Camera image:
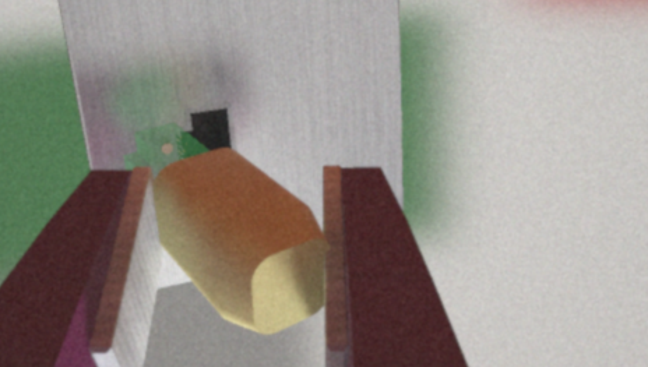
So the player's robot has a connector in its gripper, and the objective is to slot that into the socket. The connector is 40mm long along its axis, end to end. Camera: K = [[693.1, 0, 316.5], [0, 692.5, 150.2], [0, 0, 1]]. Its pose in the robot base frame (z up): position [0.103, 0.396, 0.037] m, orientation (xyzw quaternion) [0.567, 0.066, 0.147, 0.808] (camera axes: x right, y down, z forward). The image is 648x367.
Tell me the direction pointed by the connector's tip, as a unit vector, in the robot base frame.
[-0.28, -0.95, -0.12]
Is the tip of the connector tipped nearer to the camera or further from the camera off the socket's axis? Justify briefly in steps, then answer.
Tip at [158, 159]
30 mm back along its center line: [252, 248]
If it were straight, that would be at [184, 240]
The difference has a component of 41.6 px further from the camera
At about 7.09 px/mm, that's 41.6 / 7.09 = 5.9 mm
Its tail end leans asin(5.9 / 30) = 11° that way, so its tip points nearer to the camera
Final answer: nearer
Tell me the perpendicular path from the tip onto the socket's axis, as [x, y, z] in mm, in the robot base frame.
[11.4, 0.0, 4.4]
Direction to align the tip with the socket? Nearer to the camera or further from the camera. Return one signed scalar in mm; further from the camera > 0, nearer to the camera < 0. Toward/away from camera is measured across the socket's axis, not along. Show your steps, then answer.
Tip at [158, 159], socket at [212, 140]
Gap along the axis ≈ 17.7 mm
Pushed straight in, it lands at [147, 128]
Its miss has a component of 38.0 px nearer to the camera
Scale that way ≈ 5.11 px/mm
Offset = 38.0 / 5.11 = 7.4 mm
Final answer: 7.4
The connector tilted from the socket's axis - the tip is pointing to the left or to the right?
left
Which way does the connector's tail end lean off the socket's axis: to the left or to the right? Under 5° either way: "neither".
right
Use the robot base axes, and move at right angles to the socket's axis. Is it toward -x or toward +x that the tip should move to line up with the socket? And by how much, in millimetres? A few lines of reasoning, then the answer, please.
Move to the right ≈ 9.8 mm, along [0.96, 0.00, -0.28]
Move further from the camera ≈ 7.4 mm, along [0.28, 0.00, 0.96]
x: 9.8 × 0.96 + 7.4 × 0.28 = 11.5 mm
Final answer: +x, 11.5 mm
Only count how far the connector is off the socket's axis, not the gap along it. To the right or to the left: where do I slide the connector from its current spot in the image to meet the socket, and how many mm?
To the right, 9.8 mm
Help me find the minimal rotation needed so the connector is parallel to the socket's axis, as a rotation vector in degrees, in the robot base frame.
[-7, 0, 16]
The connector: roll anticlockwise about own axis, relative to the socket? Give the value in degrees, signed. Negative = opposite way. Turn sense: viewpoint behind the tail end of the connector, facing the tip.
0
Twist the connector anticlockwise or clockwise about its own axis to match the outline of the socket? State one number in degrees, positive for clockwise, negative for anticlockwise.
0
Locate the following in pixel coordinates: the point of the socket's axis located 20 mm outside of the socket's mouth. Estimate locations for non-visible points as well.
[234, 177]
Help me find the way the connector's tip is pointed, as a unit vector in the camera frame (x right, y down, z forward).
[-0.57, -0.37, 0.73]
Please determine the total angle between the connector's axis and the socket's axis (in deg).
18°
